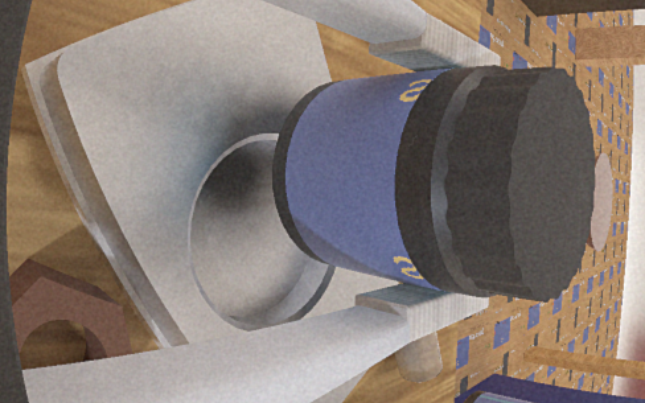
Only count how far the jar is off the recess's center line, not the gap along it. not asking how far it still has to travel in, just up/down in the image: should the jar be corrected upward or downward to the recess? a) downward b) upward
a

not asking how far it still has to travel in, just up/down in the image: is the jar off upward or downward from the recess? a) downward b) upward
b

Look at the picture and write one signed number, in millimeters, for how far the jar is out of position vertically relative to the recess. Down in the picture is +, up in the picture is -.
-18.9 mm

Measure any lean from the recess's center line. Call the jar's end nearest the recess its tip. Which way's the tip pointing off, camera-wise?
Away from the camera.

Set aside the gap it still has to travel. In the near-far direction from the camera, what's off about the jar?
It's too far from the camera.

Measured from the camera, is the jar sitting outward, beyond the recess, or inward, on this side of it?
Outward
